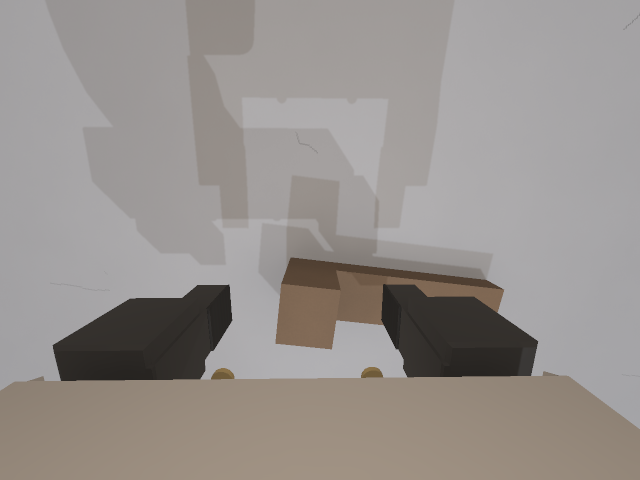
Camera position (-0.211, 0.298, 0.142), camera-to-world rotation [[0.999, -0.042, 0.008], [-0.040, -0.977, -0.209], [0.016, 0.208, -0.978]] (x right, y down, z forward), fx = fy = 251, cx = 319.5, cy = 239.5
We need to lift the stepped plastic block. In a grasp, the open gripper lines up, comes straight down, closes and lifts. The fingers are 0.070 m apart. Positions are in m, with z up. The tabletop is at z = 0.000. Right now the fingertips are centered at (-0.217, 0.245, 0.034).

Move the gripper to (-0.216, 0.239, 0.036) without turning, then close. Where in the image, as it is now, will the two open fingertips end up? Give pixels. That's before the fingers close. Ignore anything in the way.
(232, 317) and (384, 316)

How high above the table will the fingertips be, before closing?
0.036 m

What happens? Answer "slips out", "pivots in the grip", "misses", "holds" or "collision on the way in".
holds
